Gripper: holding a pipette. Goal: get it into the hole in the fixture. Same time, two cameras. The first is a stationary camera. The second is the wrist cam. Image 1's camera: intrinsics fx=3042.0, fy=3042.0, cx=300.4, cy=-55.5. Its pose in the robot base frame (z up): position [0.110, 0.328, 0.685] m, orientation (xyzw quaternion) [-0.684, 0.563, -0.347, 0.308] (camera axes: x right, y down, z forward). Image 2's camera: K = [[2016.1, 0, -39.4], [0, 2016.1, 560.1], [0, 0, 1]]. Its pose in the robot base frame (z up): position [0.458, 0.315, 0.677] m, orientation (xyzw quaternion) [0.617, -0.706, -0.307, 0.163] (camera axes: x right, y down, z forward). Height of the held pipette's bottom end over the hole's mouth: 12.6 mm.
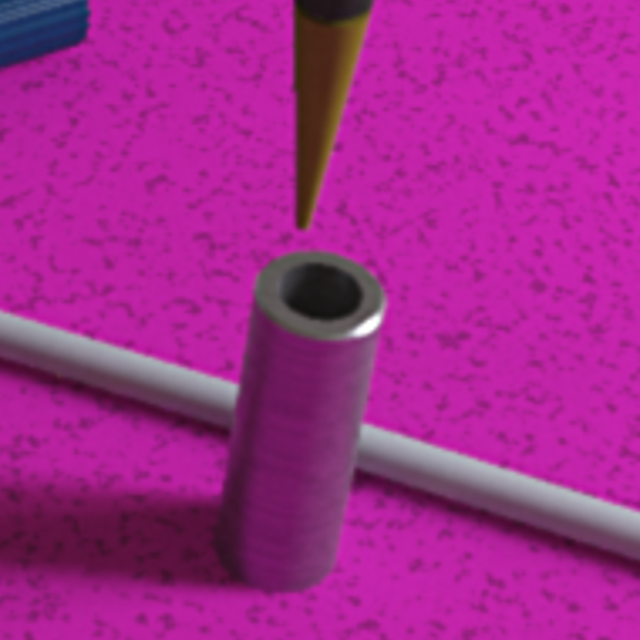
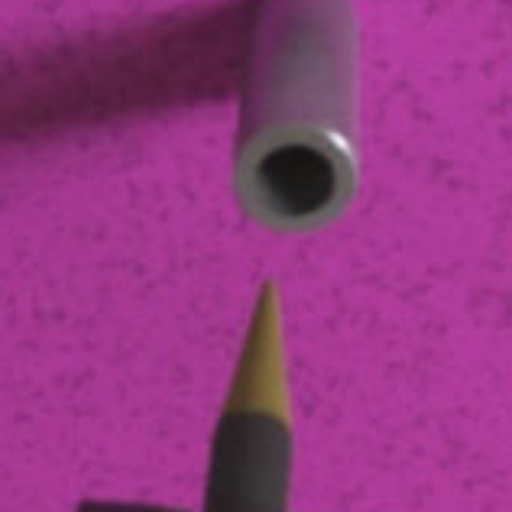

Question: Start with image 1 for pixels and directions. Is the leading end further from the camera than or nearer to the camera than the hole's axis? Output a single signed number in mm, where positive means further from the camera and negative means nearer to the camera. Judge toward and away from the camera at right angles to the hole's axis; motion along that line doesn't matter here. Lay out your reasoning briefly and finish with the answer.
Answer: Image 1: leading end at [302, 226], hole at [320, 291]
Image 2: leading end at [268, 285], hole at [294, 181]
Let g be the gap along the axis, d the offset away from image 1's camera, and s the offset to the right in image 1
s ≈ -2.9 mm
In image 1 it looks 6.1 mm out along the axis: 0.75 g + 0.66 d = 6.1
In image 2 it looks 11.0 mm out along the axis: 0.48 g - 0.87 d - 0.12 s = 11.0
Solving: g = 12.7 mm, d = -5.2 mm
Answer: -5.2
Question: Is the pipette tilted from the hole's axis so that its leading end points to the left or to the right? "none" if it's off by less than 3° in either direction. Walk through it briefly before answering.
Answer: Leading end at [302, 226]
20 mm back along its center line: [324, 66]
If it were straight, that would be at [329, 67]
The difference has a component of 5.2 px to the left
At about 10.44 px/mm, that's 5.2 / 10.44 = 0.5 mm
Its tail end leans asin(0.5 / 20) = 1° that way, so its leading end points to the right
Answer: none
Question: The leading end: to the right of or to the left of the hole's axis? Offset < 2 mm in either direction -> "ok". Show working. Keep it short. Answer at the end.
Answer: Leading end at [302, 226], hole at [320, 291]
Gap along the axis ≈ 12.6 mm
Pushed straight in, it lands at [286, 320]
Its miss has a component of 28.6 px to the left
Scale that way ≈ 9.75 px/mm
Offset = 28.6 / 9.75 = 2.9 mm
Answer: Left
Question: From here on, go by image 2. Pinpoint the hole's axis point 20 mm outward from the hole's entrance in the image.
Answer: [290, 277]
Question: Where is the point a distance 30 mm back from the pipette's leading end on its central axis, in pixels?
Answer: [250, 453]
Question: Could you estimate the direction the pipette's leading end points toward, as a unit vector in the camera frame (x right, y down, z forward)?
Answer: [0.17, -0.64, 0.75]
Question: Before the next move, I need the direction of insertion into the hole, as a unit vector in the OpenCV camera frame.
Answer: [0.15, -0.63, 0.76]
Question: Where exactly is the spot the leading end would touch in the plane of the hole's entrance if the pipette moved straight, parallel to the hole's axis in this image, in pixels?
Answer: [272, 225]
